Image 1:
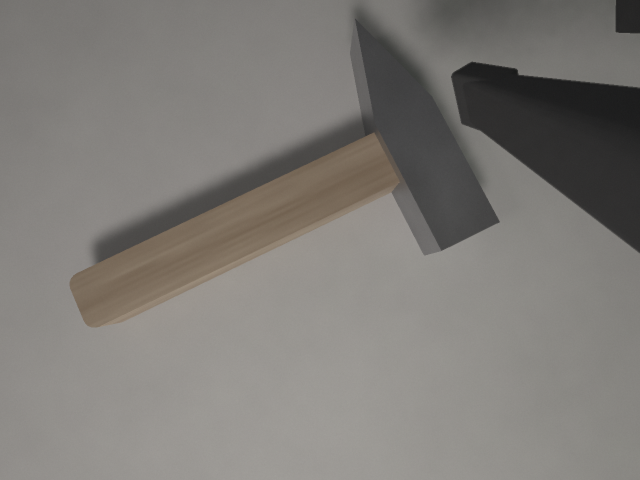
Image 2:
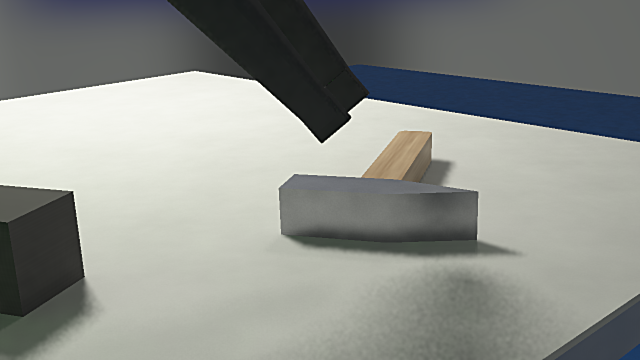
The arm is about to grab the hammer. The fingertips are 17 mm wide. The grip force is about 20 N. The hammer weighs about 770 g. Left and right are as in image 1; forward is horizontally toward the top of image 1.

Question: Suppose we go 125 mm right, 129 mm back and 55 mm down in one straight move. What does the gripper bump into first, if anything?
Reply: The cube
